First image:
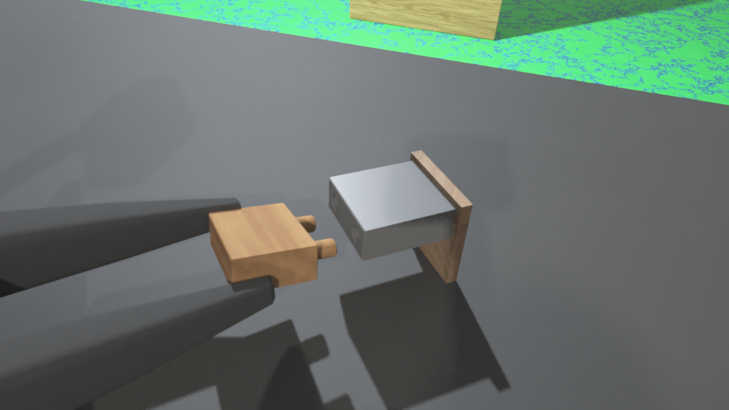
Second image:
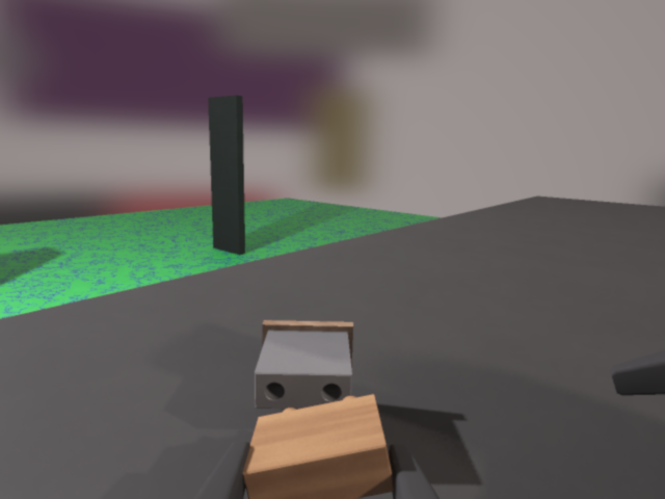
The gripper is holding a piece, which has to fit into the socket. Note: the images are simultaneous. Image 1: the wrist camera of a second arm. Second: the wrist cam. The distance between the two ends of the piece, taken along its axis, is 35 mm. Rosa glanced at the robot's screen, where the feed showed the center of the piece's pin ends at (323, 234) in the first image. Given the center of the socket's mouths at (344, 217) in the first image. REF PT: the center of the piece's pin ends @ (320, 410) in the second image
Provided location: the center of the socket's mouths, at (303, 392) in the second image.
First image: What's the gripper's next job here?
Tilt the piece's tail end 4.1° toward the bottom of the picture and 3.8° away from the viewer, pivoting on its leading end. Twist it 12.9° clockwise, as seen from its tail end. Move the piece 4.2 mm toward the top of the picture and 4.6 mm away from the viewer. Then guide it straight in.
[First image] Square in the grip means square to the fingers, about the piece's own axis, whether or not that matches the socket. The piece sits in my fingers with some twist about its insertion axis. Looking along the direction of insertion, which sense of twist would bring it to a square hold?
Clockwise
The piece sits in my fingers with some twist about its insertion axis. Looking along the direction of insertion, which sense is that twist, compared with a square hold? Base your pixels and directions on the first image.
Counterclockwise
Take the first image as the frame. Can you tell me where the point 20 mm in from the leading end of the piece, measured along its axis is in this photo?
(267, 243)
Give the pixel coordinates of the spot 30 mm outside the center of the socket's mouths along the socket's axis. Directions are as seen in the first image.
(263, 236)
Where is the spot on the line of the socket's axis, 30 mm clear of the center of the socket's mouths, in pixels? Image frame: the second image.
(297, 450)
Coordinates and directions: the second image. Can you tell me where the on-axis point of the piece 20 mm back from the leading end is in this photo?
(319, 446)
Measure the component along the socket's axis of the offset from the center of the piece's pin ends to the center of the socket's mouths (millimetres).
10.5 mm
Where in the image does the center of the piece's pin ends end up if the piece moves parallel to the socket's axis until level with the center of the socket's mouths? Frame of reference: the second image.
(321, 392)
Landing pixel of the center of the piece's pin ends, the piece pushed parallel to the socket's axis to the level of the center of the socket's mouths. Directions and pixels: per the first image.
(351, 228)
